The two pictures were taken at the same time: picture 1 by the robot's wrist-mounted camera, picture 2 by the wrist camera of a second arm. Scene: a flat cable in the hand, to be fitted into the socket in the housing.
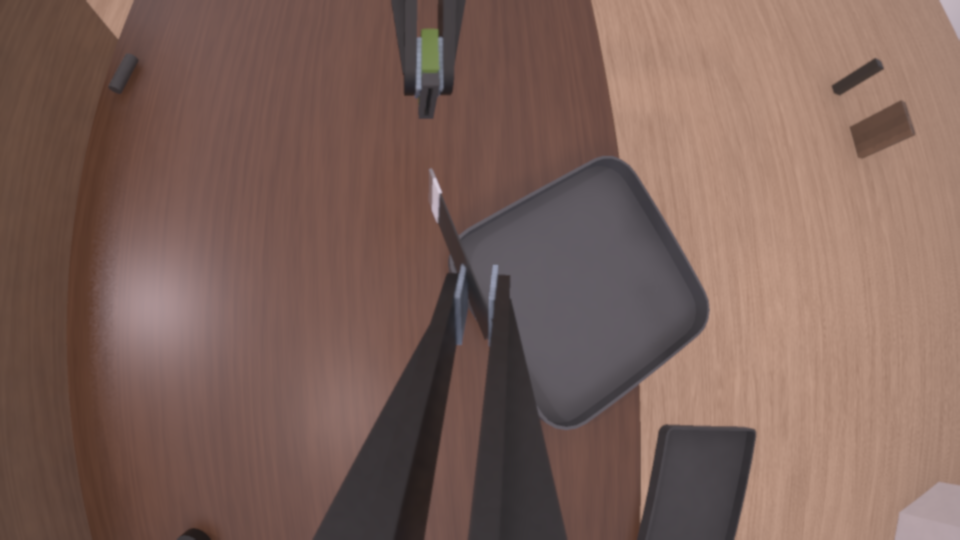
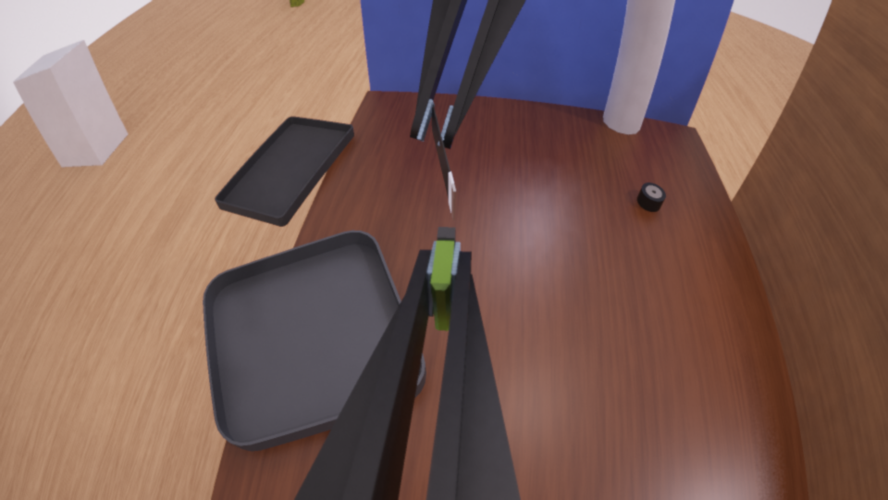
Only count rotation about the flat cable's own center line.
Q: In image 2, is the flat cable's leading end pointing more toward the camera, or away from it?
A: toward

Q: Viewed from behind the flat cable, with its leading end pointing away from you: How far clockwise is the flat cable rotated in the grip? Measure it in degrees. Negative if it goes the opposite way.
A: 10

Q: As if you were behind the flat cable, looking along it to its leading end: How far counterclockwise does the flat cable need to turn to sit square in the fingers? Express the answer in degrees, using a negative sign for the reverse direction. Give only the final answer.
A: 10

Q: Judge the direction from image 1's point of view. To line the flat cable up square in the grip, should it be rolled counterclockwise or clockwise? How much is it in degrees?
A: counterclockwise, 10°
